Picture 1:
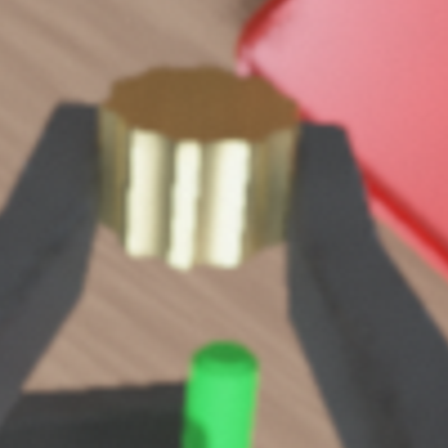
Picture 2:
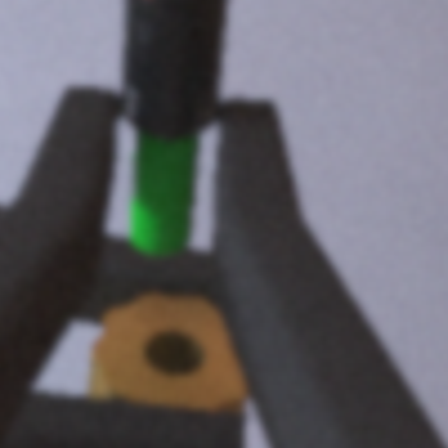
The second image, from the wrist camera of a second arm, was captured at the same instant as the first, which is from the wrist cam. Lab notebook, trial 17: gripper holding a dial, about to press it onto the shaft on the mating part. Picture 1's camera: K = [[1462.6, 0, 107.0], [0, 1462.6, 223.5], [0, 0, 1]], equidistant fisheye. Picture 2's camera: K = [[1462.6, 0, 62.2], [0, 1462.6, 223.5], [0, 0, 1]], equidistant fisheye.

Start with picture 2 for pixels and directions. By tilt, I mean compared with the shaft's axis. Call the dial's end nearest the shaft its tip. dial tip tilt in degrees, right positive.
3

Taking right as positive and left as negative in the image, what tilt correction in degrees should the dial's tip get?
-3°

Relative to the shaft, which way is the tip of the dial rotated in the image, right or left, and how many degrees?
Right, 3 degrees

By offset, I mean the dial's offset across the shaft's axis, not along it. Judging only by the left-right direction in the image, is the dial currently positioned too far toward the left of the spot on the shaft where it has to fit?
No

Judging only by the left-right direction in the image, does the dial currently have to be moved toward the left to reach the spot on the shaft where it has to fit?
Yes

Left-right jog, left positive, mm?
3 mm

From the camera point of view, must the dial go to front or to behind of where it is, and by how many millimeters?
To behind, 5 mm
